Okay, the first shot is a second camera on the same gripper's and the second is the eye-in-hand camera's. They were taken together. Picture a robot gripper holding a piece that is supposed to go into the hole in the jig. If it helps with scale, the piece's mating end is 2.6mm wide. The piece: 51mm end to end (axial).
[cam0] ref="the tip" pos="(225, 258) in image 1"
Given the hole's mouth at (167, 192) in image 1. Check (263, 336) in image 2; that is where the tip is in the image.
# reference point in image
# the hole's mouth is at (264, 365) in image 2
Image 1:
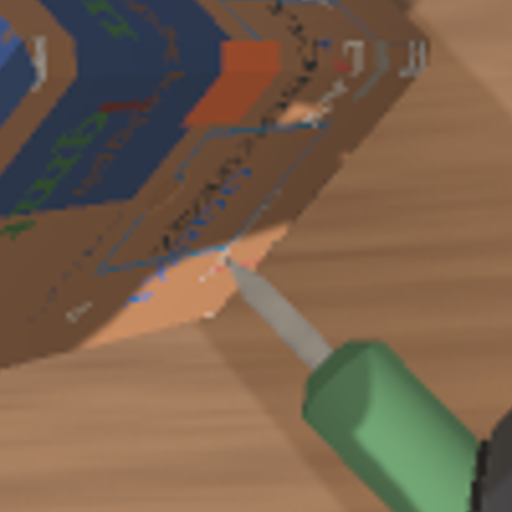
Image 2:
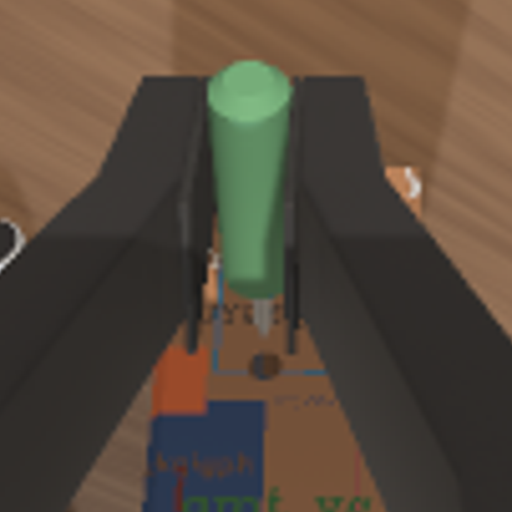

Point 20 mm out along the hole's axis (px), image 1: (323, 355)
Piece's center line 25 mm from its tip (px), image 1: (422, 462)
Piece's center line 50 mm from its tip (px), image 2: (248, 85)
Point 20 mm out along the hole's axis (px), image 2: (259, 281)
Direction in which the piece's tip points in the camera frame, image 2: [0.01, 0.65, 0.76]
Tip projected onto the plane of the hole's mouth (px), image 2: (265, 367)
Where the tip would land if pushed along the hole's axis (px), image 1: (163, 194)

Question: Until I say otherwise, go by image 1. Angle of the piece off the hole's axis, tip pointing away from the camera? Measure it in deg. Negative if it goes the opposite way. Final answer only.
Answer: 0.0

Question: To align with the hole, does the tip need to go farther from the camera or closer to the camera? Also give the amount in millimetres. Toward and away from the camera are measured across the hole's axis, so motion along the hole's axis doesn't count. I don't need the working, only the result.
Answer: 0 mm
